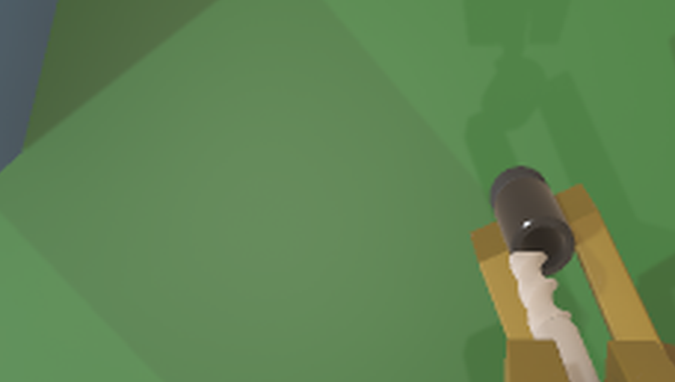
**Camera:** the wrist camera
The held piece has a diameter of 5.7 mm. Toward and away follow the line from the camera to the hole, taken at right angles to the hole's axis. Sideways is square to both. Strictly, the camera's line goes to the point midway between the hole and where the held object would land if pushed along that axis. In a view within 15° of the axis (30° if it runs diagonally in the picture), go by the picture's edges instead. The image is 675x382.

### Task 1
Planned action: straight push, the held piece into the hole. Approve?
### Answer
No. Tilt the held piece's rear end 10 degrees away from the viewer, pivoting on its leading end. Shift the held piece 3 mm to the right. Then slide it straight in.
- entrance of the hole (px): [543, 248]
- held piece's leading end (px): [527, 258]
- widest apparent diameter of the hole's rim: 47 px
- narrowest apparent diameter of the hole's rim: 42 px
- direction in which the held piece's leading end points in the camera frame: [-0.02, -0.36, 0.93]
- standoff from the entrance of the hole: 2 mm
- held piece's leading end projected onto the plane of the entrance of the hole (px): [525, 253]
